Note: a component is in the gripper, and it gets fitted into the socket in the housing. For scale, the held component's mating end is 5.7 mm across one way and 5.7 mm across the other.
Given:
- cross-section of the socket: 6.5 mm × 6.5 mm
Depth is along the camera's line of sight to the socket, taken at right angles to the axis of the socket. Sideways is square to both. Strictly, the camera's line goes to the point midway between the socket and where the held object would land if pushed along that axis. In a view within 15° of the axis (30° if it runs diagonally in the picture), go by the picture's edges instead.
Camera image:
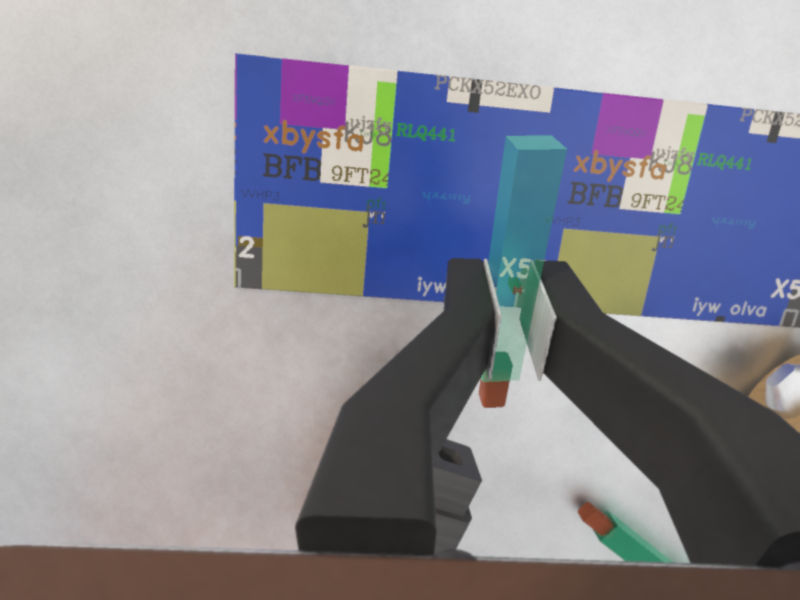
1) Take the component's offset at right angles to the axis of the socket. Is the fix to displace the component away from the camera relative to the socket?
Yes

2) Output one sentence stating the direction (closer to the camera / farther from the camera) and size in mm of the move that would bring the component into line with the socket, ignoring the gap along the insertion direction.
Move it 1 mm farther from the camera.

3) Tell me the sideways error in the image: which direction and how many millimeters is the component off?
Right, 3 mm

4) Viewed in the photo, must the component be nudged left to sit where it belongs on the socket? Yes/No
Yes

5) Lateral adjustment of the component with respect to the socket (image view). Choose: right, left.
Left

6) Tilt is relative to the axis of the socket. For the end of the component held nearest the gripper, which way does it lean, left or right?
left

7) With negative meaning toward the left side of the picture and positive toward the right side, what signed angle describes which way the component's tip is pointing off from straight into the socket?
+12°

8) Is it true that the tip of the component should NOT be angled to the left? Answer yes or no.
no

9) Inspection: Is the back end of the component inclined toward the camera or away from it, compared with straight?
The back end is inclined 25° toward the camera.

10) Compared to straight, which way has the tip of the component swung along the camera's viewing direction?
Away from the camera

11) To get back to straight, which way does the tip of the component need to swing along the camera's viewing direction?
Toward the camera
